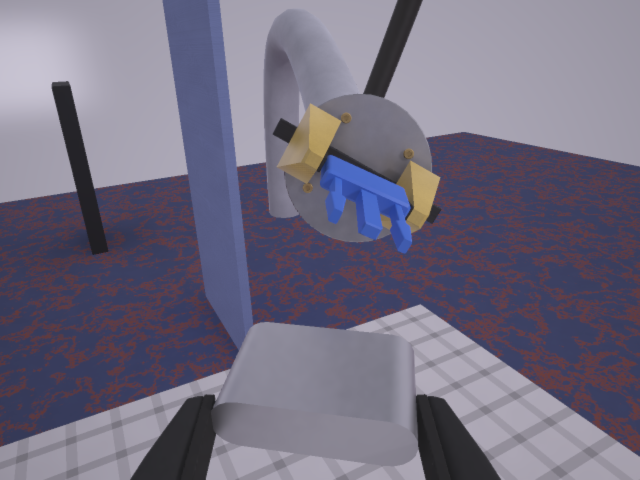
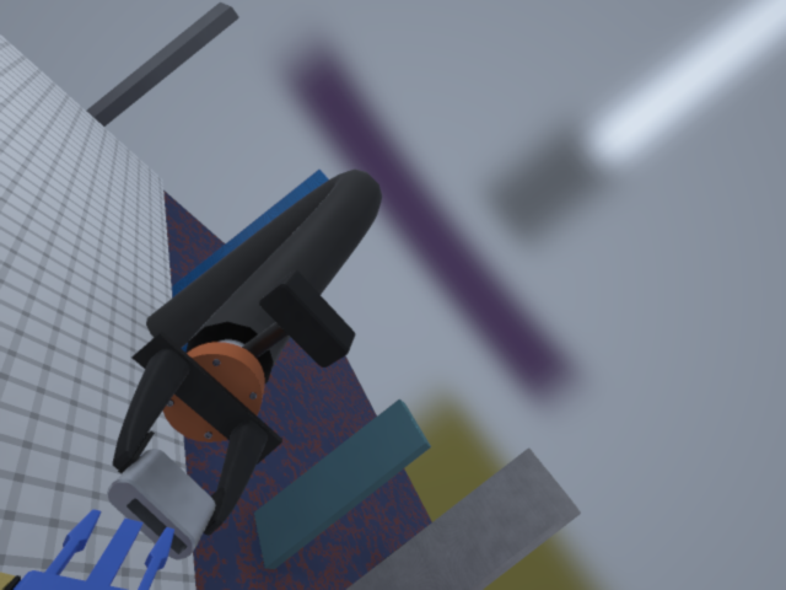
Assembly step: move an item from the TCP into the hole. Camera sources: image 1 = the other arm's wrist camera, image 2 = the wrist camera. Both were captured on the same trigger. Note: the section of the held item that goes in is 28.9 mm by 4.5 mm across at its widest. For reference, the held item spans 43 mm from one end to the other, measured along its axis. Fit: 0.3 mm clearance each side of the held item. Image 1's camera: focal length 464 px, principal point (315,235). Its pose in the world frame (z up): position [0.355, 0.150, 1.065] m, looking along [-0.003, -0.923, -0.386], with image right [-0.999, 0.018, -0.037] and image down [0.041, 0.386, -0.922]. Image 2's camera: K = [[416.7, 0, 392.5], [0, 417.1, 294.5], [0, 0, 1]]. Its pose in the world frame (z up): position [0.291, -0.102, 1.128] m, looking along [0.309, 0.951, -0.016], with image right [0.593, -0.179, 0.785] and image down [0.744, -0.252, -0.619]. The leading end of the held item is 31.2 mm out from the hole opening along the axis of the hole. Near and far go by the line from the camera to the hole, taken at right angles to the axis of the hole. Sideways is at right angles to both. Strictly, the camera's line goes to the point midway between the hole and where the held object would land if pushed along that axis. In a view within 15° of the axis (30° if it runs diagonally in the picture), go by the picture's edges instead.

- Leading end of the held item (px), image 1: (370,231)
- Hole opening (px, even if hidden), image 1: (315,343)
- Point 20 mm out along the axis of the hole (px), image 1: (326,300)
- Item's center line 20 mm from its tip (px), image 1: (366,204)
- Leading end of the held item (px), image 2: (132,525)
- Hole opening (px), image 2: (157,526)
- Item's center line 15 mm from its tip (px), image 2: (111,560)
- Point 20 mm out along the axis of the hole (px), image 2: (132,561)
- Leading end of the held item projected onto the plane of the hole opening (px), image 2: (171,476)
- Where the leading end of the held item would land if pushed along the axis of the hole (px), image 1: (363,288)
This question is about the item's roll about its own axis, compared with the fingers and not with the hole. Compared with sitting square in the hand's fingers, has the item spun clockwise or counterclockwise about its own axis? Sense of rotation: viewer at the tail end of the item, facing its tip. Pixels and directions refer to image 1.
Clockwise
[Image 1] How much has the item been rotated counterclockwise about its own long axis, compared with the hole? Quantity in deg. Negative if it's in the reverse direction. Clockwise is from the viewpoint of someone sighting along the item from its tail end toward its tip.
25
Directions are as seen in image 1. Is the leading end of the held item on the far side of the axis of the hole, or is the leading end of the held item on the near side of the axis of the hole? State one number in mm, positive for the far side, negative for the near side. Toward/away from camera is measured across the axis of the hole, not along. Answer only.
-19.4
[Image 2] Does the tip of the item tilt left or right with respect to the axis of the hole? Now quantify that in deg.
7° left
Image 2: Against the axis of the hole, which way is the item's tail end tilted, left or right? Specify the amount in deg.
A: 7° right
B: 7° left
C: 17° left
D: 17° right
A
